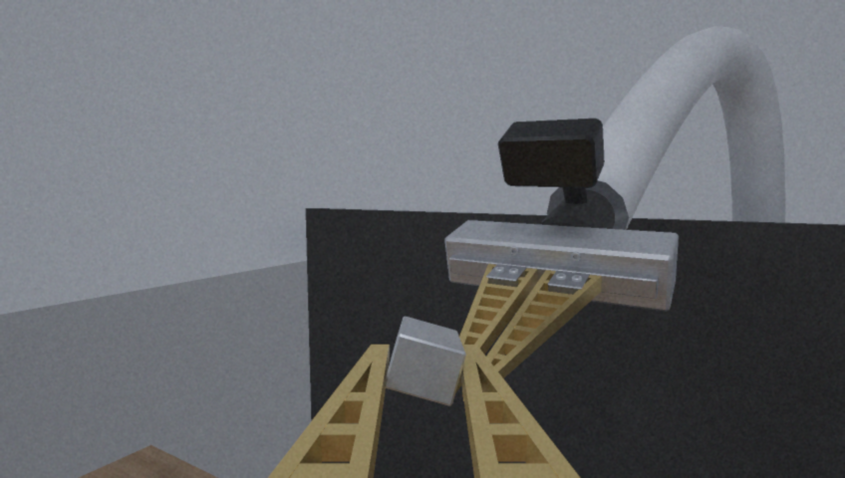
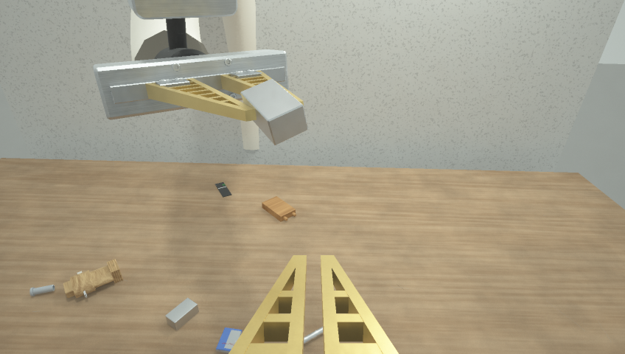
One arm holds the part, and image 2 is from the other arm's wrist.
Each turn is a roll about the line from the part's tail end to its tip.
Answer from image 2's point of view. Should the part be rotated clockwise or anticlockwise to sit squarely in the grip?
Clockwise

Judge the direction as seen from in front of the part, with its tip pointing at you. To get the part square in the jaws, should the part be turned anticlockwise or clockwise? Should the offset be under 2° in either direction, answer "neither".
Clockwise

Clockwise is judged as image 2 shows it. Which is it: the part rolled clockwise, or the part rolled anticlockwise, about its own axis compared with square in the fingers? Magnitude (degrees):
16° anticlockwise

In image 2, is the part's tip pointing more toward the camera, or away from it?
Toward

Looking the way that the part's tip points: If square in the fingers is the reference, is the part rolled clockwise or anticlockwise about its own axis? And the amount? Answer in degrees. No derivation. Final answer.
16° clockwise
